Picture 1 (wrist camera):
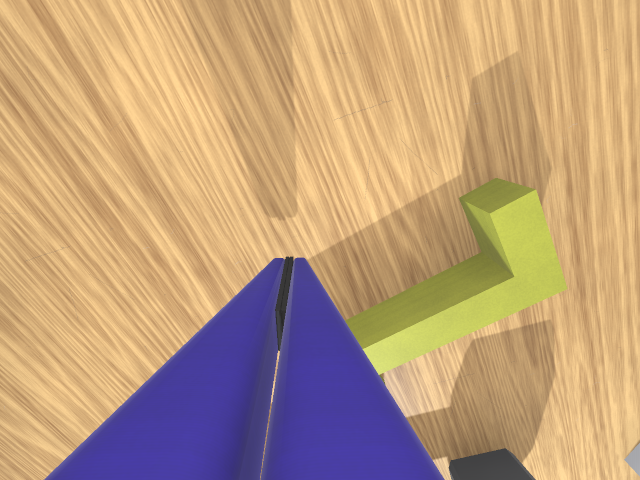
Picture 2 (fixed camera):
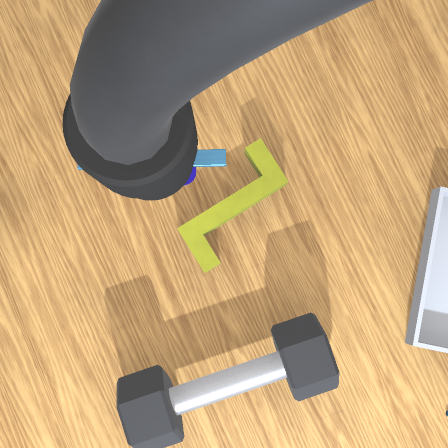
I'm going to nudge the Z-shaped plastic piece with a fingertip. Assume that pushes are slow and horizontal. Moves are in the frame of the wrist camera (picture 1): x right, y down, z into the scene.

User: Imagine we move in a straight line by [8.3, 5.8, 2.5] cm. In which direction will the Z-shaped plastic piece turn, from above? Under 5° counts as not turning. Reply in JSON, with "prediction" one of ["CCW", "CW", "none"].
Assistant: {"prediction": "CCW"}

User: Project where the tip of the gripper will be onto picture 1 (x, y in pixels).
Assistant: [460, 381]

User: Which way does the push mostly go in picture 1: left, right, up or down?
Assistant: right

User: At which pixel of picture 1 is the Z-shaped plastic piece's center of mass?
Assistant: [425, 315]

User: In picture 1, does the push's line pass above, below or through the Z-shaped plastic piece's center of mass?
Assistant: Below it
